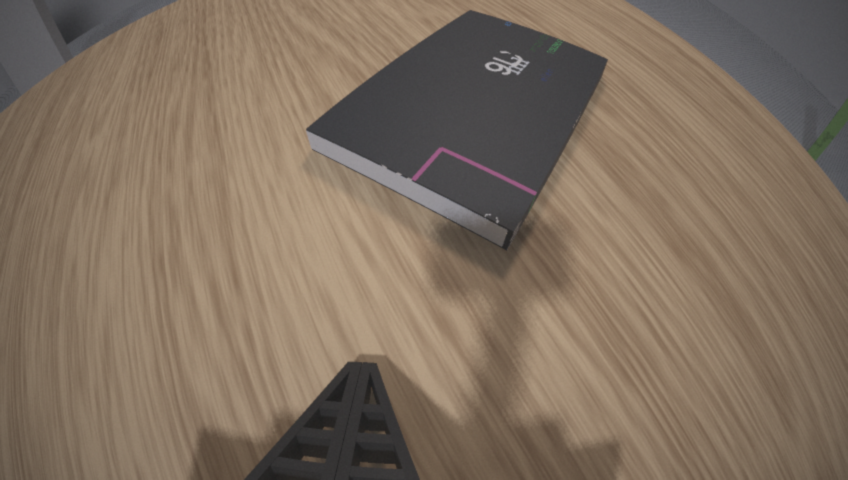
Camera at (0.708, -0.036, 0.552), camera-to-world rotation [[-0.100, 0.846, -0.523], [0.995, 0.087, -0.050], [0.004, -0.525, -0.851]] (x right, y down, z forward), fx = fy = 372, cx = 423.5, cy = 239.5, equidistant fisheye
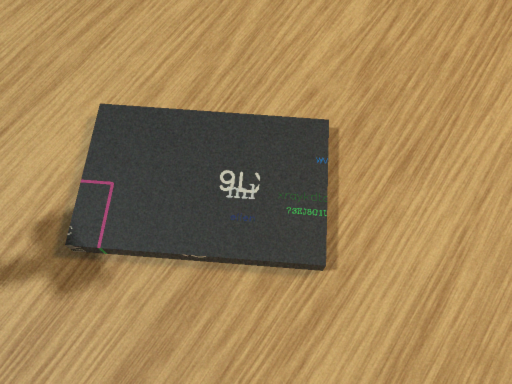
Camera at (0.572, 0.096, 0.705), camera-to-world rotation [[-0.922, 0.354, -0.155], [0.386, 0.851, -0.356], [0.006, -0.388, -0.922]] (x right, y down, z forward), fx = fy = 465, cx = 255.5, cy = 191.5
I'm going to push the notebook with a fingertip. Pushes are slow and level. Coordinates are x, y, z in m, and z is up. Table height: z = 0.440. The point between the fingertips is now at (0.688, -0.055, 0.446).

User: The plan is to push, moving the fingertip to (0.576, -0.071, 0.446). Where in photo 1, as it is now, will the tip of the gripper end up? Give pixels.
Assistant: (376, 110)

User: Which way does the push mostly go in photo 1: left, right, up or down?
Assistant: up

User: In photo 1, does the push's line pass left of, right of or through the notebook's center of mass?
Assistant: Left of it

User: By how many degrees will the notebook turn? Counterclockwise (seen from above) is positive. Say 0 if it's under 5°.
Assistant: -18
